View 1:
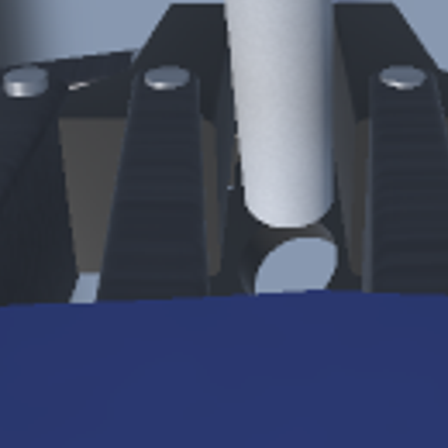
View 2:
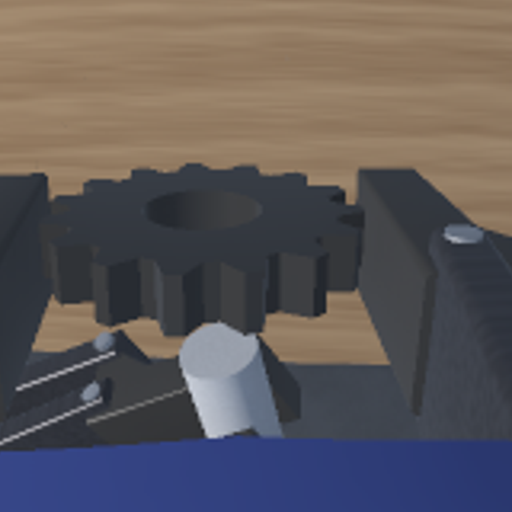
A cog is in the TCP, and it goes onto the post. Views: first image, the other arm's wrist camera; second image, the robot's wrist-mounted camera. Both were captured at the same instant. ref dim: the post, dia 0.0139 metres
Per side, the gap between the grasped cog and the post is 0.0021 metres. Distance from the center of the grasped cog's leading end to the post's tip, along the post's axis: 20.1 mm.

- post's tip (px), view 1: (289, 194)
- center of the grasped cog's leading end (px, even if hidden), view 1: (287, 261)
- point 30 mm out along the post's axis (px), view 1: (294, 303)
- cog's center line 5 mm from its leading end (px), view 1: (295, 272)
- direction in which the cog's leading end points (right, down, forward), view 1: [-0.30, -0.60, -0.74]
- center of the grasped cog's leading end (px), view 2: (202, 261)
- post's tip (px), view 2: (217, 349)
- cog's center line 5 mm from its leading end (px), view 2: (202, 231)
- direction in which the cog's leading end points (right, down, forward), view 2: [0.02, 0.94, 0.35]
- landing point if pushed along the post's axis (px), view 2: (230, 352)
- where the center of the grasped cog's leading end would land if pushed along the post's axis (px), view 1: (282, 184)

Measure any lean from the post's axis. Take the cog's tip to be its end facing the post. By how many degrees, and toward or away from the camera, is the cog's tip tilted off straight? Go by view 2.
12 degrees, toward the camera.

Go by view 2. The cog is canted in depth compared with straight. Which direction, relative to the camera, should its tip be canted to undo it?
Away from the camera

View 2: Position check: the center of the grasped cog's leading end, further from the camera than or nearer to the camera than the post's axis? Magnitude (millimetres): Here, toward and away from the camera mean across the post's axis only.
1.6 mm nearer

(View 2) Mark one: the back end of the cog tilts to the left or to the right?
right

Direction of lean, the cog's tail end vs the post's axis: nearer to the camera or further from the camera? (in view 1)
further

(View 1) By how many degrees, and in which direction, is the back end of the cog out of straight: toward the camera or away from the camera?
11°, away from the camera

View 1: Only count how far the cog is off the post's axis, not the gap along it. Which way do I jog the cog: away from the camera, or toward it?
toward
